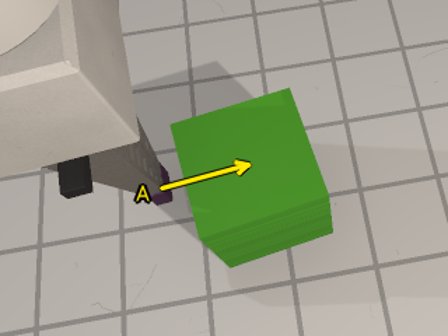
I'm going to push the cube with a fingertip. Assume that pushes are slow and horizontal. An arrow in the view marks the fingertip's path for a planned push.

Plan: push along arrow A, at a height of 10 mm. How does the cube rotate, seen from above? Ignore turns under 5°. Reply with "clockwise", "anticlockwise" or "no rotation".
clockwise
